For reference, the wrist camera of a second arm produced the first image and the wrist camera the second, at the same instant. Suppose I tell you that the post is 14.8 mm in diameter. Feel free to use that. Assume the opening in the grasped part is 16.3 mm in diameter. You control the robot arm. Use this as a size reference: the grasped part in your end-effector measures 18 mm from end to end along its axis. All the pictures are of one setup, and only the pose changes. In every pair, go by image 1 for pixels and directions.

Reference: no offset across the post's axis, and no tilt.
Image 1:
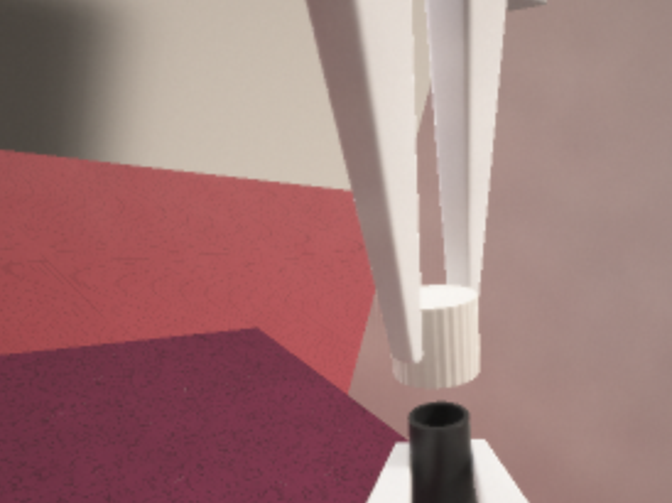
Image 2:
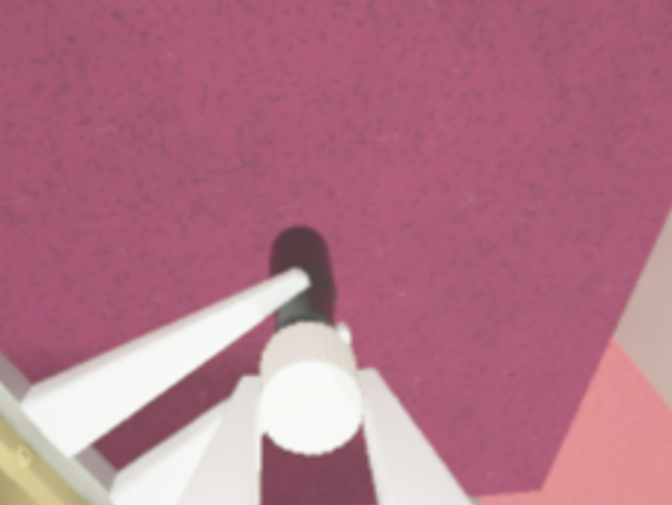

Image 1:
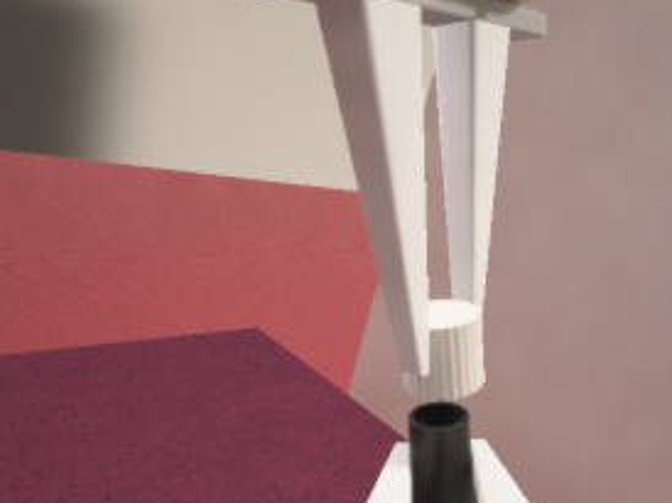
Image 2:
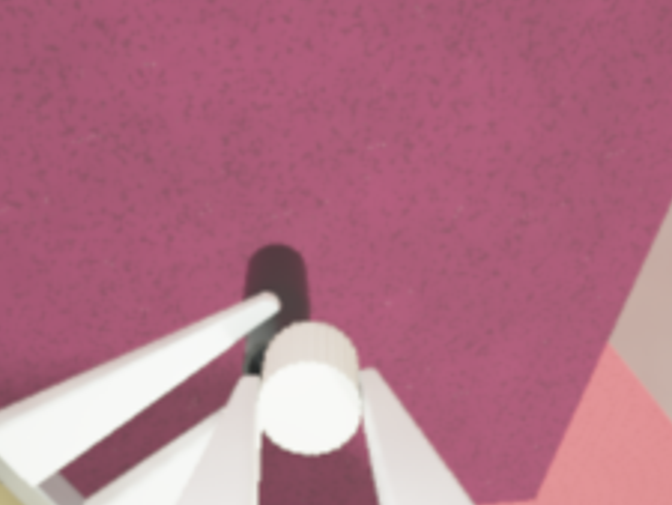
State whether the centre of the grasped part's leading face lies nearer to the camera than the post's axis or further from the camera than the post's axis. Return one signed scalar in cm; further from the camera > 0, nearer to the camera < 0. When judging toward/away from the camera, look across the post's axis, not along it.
0.86

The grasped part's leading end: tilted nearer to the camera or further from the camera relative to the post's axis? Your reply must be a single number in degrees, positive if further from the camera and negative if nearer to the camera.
3
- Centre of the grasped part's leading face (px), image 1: [443, 381]
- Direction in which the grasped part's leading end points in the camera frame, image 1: [0.09, 0.94, 0.34]
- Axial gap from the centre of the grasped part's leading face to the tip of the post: 0.48 cm
